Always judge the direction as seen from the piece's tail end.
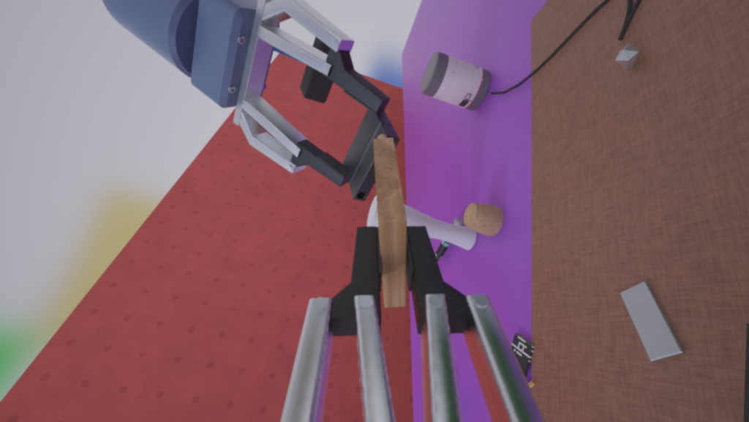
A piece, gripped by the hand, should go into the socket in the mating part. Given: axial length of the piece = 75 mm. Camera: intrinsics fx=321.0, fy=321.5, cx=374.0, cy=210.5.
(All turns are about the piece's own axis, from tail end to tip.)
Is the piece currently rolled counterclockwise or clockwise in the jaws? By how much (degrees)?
Counterclockwise, 4°
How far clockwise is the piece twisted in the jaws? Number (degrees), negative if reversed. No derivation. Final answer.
-4
